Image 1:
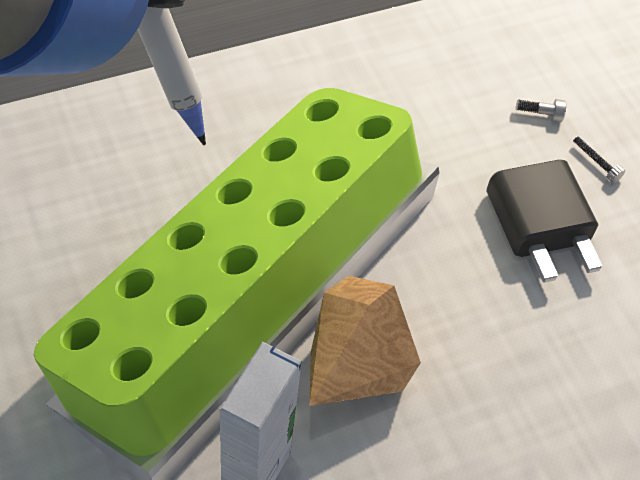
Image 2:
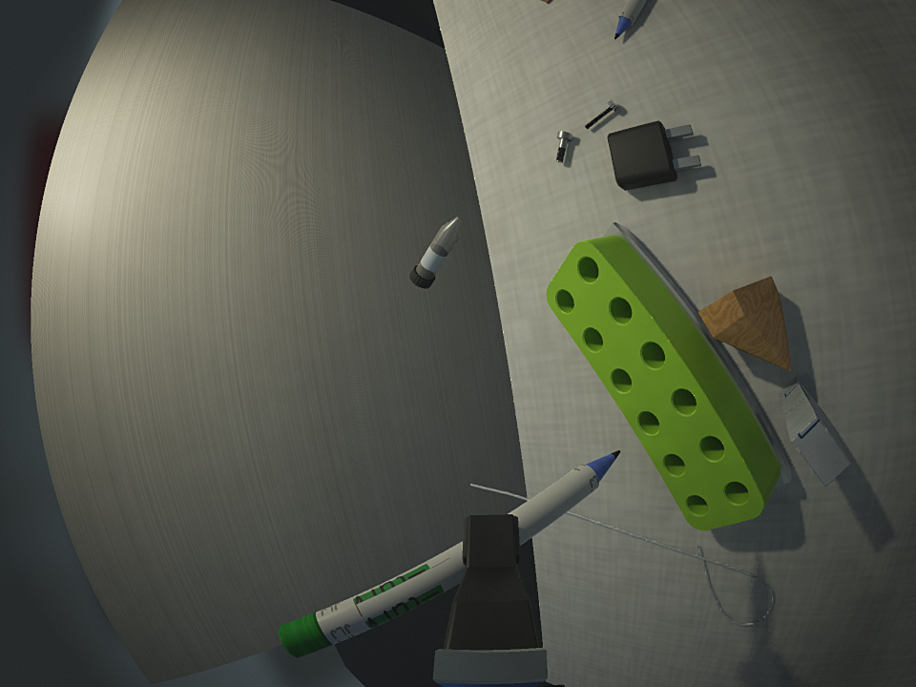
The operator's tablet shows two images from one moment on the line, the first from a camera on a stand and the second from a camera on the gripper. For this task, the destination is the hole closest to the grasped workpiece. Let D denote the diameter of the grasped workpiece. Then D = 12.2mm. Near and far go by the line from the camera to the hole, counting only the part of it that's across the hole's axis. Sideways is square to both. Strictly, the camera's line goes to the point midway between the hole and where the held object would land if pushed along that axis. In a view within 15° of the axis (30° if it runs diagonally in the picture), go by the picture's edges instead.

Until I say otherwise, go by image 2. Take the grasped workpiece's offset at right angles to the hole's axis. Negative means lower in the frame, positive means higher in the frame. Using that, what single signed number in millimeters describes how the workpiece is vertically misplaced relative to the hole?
+3 mm
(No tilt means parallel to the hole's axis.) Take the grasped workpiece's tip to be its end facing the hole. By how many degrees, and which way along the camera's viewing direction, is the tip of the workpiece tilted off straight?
1.6° toward the camera
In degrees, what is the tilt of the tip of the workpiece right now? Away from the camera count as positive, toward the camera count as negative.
-1.6°
